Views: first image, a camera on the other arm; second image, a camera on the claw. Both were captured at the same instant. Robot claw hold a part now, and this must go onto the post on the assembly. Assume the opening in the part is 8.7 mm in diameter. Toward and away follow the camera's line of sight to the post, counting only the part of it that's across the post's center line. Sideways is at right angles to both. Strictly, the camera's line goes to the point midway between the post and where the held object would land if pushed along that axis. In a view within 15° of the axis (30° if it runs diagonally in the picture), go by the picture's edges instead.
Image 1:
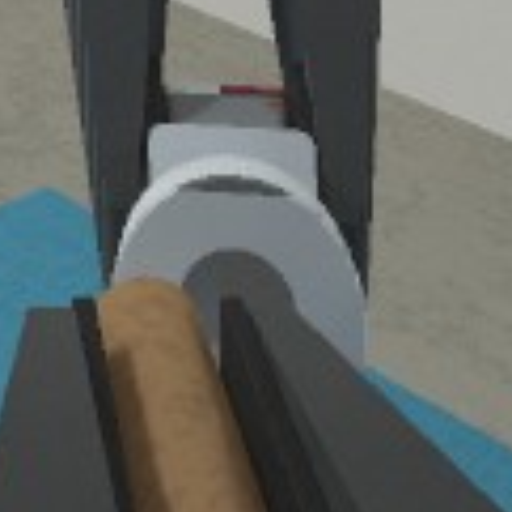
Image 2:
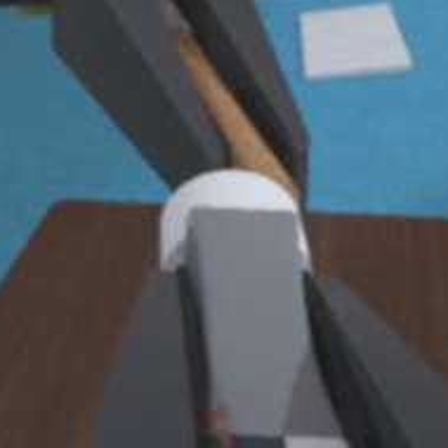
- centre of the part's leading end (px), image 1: x=237, y=314
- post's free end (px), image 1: x=144, y=336
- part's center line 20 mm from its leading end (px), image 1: x=231, y=242
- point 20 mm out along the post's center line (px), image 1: x=111, y=204
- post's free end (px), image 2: x=272, y=205
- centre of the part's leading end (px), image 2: x=229, y=223
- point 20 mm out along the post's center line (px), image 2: x=337, y=314
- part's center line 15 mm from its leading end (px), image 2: x=243, y=331
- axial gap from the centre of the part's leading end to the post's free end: 2.8 mm
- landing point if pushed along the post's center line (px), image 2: x=223, y=210
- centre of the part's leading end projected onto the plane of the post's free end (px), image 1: x=245, y=335
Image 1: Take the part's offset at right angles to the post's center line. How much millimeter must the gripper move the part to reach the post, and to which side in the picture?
6.9 mm to the left
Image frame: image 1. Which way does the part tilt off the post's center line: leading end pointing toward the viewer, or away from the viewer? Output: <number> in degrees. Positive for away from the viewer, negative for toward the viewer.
-15
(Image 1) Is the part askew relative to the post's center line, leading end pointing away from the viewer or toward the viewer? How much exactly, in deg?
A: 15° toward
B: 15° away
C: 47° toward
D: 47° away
A
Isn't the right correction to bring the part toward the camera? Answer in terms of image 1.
Yes
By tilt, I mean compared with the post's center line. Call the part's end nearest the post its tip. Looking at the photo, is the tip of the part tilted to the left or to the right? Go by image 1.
To the left.
